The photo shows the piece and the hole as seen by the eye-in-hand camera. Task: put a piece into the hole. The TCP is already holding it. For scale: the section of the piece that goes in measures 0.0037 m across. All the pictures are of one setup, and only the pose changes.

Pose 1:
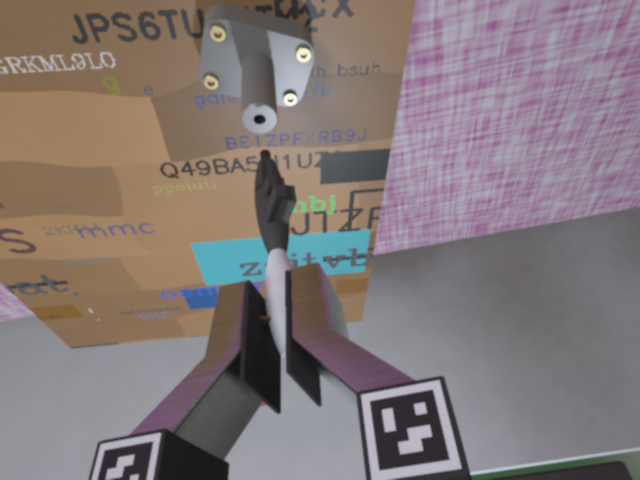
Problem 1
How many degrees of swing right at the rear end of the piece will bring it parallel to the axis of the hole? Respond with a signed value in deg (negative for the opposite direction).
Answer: -3.3

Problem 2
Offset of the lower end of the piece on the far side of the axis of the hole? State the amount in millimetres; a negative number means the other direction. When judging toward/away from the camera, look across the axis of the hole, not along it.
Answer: 4
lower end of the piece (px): (265, 152)
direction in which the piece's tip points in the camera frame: [-0.16, -0.82, 0.54]

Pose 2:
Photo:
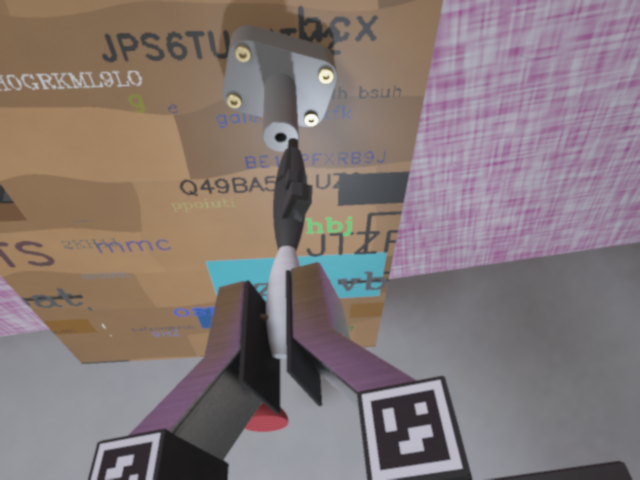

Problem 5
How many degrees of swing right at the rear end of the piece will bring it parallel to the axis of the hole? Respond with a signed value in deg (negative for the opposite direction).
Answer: 3.9

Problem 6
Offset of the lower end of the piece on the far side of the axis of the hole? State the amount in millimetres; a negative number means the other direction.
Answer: -6
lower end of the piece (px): (293, 141)
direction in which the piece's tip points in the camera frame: [0.01, -0.88, 0.48]

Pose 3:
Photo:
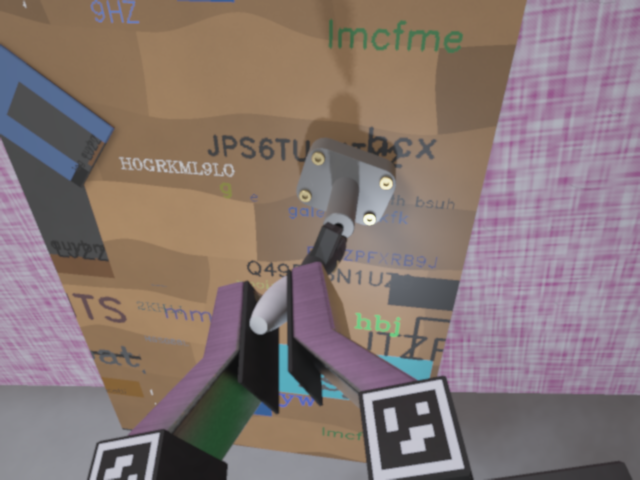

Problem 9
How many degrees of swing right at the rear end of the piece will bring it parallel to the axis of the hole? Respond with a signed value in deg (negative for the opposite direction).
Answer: 13.6

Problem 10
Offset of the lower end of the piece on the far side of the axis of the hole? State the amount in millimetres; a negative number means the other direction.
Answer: -2
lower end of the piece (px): (343, 239)
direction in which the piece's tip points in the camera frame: [0.33, -0.29, 0.90]

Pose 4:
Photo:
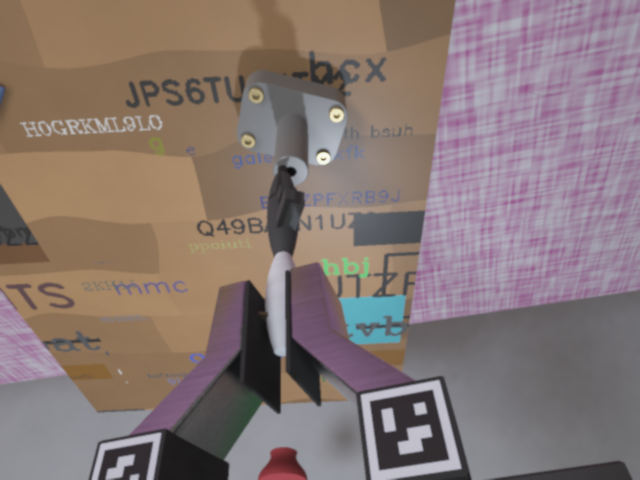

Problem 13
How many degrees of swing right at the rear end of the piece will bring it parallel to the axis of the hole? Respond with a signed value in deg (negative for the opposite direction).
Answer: -2.7

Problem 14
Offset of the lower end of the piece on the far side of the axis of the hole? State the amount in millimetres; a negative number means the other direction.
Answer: -2
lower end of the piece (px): (282, 168)
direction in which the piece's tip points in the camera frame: [-0.06, -0.75, 0.66]

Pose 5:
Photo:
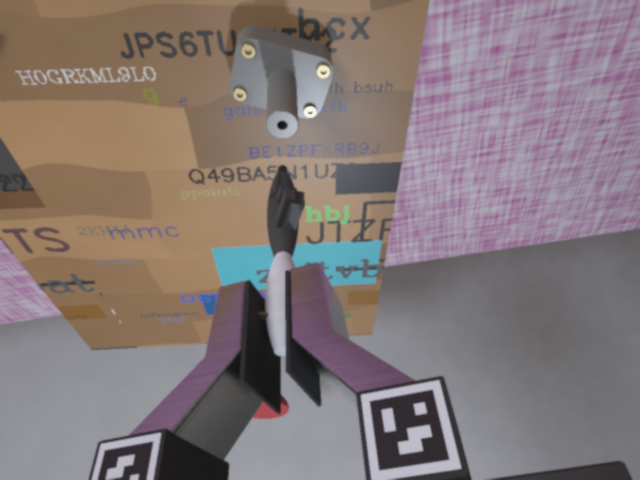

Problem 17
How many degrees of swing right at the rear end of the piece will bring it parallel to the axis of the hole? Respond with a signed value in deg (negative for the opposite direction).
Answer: 0.0

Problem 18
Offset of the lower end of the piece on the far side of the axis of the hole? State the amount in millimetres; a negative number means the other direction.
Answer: 0
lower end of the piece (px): (282, 168)
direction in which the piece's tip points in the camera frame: [-0.06, -0.75, 0.66]

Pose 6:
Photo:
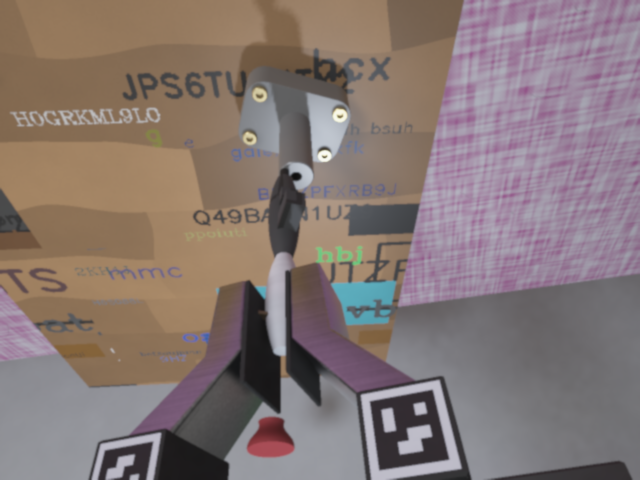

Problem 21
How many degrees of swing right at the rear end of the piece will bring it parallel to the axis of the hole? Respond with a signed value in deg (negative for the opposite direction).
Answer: 0.1

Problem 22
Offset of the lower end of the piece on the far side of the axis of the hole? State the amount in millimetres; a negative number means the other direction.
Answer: -3
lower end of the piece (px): (284, 171)
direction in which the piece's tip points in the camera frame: [-0.05, -0.73, 0.68]

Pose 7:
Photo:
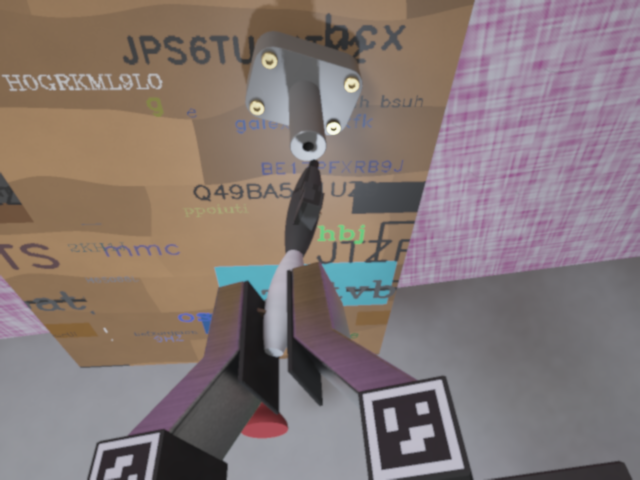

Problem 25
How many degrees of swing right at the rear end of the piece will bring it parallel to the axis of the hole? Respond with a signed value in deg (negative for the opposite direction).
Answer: 11.4

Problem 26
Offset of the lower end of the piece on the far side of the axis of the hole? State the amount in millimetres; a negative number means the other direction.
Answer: 4
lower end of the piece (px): (314, 162)
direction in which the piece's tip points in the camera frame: [0.13, -0.77, 0.62]

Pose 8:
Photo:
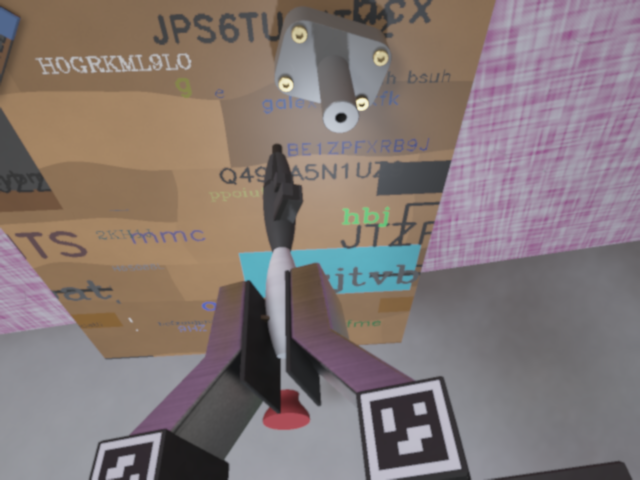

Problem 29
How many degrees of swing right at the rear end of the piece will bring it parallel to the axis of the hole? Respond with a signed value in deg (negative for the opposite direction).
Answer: -0.9

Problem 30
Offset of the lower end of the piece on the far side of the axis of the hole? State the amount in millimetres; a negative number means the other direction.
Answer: 2
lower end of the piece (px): (277, 146)
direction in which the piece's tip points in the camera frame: [-0.08, -0.85, 0.51]
